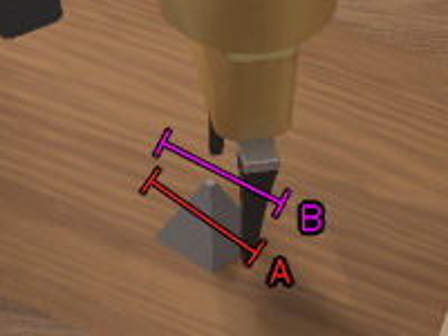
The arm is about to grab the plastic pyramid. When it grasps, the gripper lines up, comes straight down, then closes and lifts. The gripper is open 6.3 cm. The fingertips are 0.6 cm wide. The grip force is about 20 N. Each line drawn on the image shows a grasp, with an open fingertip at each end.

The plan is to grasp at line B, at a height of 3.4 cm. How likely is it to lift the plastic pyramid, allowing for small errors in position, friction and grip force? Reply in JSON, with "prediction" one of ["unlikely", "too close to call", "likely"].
{"prediction": "unlikely"}
